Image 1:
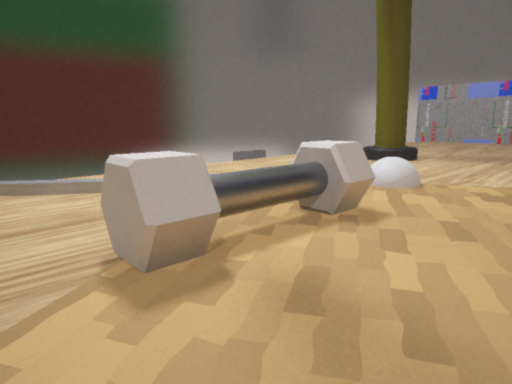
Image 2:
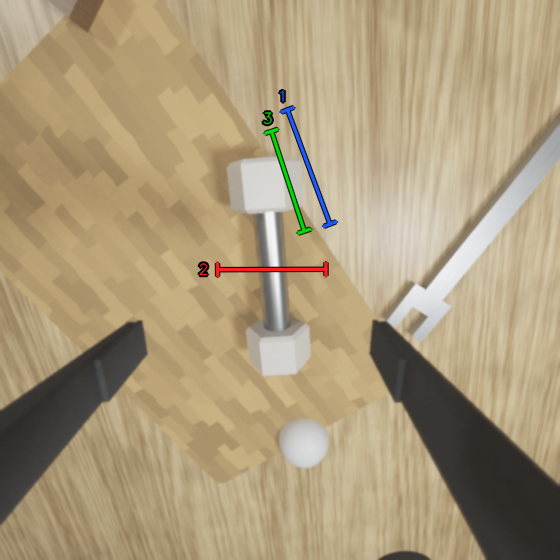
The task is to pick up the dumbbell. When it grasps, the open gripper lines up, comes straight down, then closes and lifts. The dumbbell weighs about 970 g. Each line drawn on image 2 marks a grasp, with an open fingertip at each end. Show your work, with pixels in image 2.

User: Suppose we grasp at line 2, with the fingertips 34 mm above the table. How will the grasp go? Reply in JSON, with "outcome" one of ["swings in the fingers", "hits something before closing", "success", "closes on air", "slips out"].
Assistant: Open fingertips: (217, 269) and (325, 269)
Way in: clear.
The fingers overlap it by 2 mm from their tips.
They meet a corner or a slope.
That's too steep for friction to hold.
Answer: {"outcome": "slips out"}
